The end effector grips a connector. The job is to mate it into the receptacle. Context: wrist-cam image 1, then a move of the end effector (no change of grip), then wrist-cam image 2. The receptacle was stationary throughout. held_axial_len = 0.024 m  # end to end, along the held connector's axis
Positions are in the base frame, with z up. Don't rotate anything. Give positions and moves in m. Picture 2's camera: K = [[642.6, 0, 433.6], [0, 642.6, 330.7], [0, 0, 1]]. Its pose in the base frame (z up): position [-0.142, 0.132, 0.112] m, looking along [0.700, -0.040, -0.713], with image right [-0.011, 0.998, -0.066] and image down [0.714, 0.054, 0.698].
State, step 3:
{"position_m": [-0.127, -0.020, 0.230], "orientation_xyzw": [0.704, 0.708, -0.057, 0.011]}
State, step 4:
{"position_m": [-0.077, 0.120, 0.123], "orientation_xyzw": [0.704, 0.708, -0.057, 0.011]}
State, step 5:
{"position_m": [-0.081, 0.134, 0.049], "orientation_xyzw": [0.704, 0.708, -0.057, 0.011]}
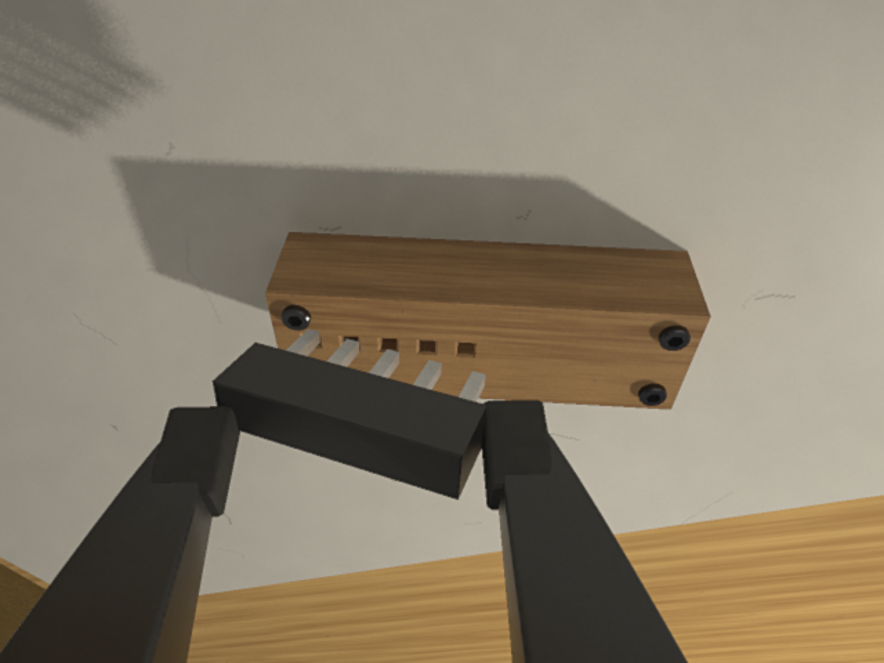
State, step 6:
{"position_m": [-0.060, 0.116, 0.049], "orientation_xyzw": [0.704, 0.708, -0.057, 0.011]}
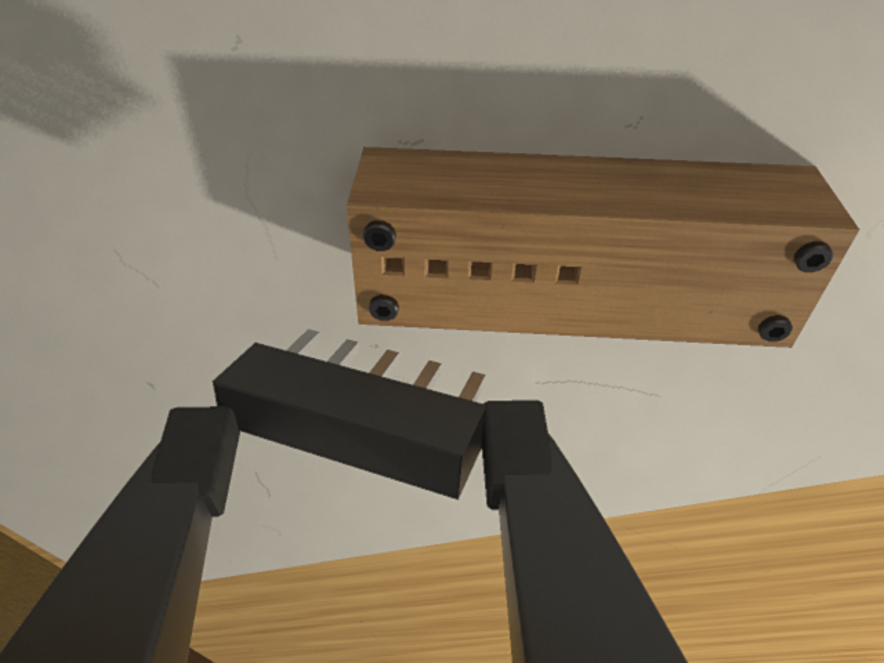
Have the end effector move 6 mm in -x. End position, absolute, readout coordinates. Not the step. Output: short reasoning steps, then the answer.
Now at [-0.060, 0.116, 0.049]
Move by [-0.006, 0.000, 0.000]
x: -0.060 - 0.006 = -0.066
y: 0.116 + 0.000 = 0.116
z: 0.049 + 0.000 = 0.049
Answer: [-0.066, 0.116, 0.049]
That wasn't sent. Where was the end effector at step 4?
[-0.077, 0.120, 0.123]
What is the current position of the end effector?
[-0.060, 0.116, 0.049]
